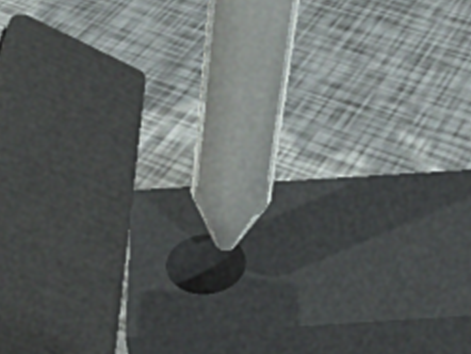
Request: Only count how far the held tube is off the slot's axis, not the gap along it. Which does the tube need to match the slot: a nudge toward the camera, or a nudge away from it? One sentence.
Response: It needs a nudge away from the camera.
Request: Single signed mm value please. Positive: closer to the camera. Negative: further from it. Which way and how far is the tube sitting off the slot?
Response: 1.3
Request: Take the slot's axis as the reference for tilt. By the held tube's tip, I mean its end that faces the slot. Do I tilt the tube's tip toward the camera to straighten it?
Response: No.
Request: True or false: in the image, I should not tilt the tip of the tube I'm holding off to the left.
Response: True
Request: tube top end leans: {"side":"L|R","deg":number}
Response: {"side":"R","deg":8}
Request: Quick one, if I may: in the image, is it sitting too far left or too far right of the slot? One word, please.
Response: right
